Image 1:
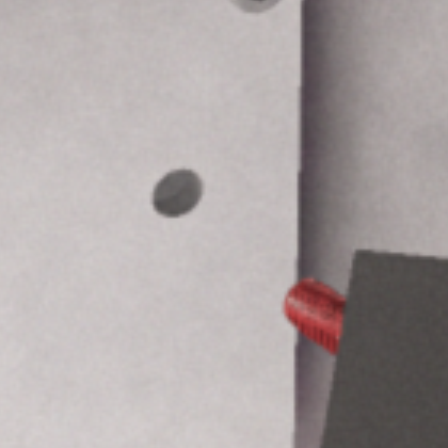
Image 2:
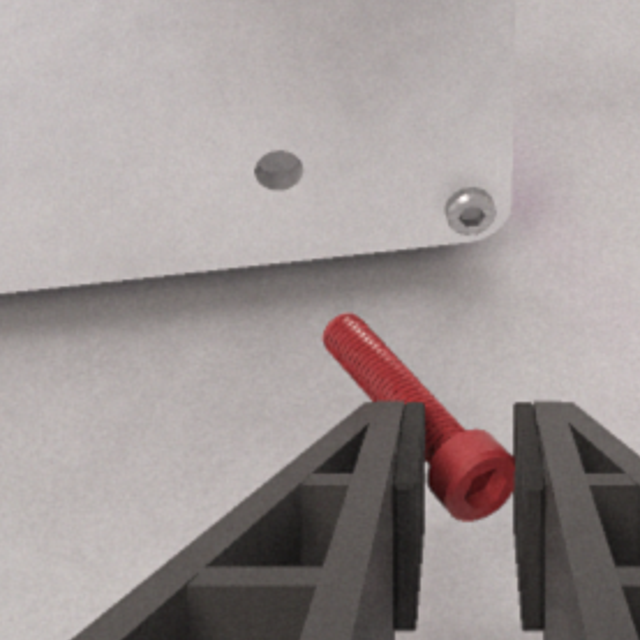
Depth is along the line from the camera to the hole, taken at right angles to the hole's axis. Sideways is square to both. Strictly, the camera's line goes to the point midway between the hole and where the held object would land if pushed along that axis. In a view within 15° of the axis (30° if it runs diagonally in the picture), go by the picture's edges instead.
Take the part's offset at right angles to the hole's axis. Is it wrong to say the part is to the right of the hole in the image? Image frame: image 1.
No

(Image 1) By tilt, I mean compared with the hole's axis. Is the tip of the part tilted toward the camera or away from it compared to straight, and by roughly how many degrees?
Away from the camera, 21.0°

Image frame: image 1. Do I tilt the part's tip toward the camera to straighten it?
Yes.

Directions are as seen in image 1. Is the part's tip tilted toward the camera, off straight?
No.

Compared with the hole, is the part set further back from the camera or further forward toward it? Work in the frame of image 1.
Further forward
